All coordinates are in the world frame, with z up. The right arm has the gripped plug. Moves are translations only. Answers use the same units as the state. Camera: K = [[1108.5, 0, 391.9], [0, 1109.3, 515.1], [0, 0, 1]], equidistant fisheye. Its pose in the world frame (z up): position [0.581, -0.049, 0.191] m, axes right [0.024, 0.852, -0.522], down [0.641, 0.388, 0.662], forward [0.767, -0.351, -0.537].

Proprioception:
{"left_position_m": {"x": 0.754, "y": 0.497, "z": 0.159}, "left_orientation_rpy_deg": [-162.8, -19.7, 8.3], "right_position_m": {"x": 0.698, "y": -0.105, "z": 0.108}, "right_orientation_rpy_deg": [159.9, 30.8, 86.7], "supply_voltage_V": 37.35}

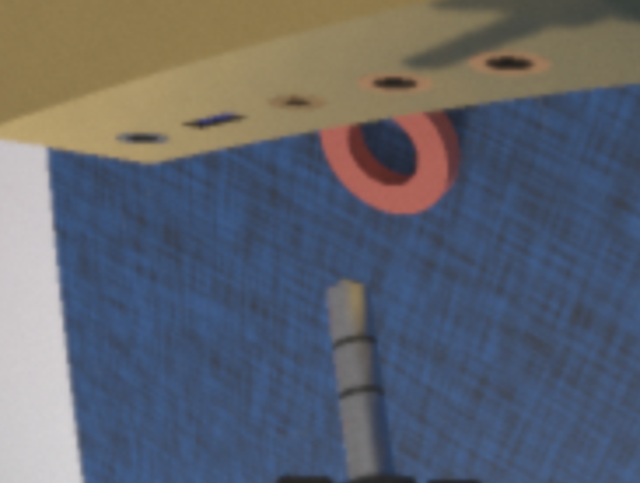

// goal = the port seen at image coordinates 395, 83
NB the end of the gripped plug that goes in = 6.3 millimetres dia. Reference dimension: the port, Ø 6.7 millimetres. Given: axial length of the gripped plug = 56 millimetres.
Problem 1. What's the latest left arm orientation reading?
[-162.8, -19.7, 8.3]
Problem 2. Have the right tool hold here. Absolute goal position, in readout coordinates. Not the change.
{"x": 0.698, "y": -0.105, "z": 0.108}
